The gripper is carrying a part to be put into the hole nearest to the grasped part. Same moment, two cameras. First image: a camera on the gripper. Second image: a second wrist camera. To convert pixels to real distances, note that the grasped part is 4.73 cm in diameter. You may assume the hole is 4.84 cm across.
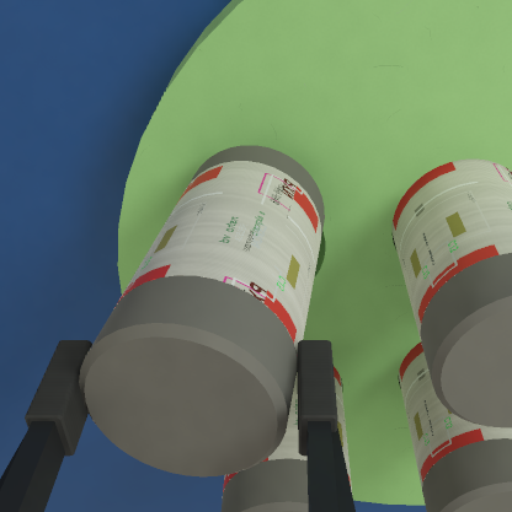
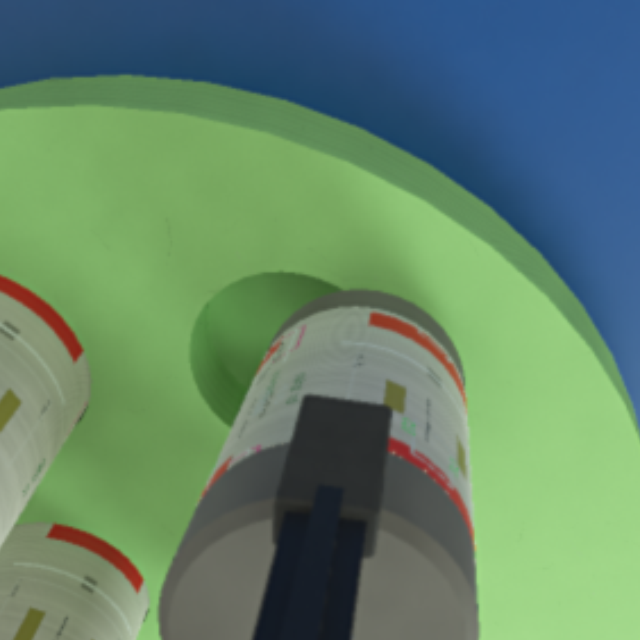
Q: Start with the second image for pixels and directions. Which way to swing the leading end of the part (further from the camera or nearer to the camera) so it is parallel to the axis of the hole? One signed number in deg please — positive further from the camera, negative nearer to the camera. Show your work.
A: If it were straight, the part would be seen about 31° from end-on
It's seen about 23° from end-on
Its rear end leans 31 - 23 = 8° nearer to the camera, so its leading end points further from the camera
So: -8

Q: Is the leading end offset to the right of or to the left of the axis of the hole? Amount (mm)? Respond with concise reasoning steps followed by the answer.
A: Leading end at (365, 385), hole at (292, 368)
Gap along the axis ≈ 3.6 mm
Pushed straight in, it lands at (366, 377)
Its miss has a component of 74.4 px to the right
Scale that way ≈ 4.26 px/mm
Offset = 74.4 / 4.26 = 17.5 mm
So: right, 17.5 mm
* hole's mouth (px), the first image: (259, 248)
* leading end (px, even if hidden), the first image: (256, 209)
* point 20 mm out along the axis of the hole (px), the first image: (257, 279)
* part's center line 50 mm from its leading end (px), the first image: (225, 292)
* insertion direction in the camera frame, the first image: [0.00, -0.62, 0.78]
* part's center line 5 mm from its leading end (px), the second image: (363, 393)
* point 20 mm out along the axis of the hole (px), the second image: (279, 412)
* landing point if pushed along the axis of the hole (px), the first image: (256, 204)
